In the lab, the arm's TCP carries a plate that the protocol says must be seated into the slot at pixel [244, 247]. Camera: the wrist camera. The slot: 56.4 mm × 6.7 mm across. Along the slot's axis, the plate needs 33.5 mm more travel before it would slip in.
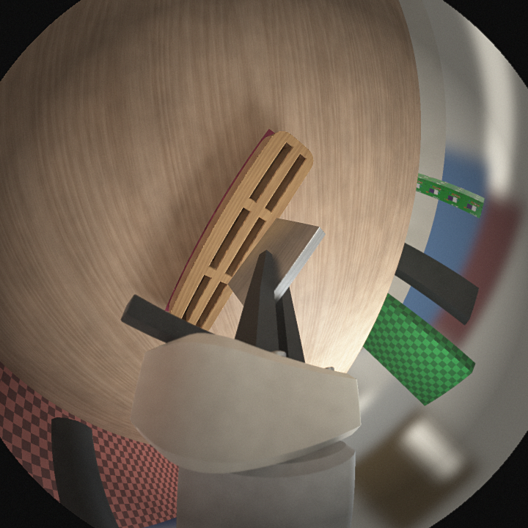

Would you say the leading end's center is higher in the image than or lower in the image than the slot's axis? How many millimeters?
Higher, 8.5 mm

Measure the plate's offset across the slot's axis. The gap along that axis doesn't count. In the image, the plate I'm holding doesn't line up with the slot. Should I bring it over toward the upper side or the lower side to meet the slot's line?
lower

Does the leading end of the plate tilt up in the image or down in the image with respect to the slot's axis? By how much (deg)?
Down, 6 deg

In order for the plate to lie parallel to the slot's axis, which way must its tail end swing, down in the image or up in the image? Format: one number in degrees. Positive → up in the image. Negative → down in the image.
-6

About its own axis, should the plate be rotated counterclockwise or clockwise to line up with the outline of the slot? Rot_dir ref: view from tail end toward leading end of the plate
Counterclockwise

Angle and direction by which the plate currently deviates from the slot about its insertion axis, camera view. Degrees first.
9° clockwise

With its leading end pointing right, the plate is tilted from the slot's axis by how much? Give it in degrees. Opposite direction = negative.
-6

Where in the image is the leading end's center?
(255, 252)

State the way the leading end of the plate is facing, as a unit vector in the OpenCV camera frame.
[-0.42, -0.27, 0.86]

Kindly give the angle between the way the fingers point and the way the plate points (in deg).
39 deg

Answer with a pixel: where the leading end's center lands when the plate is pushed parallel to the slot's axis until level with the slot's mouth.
(243, 238)
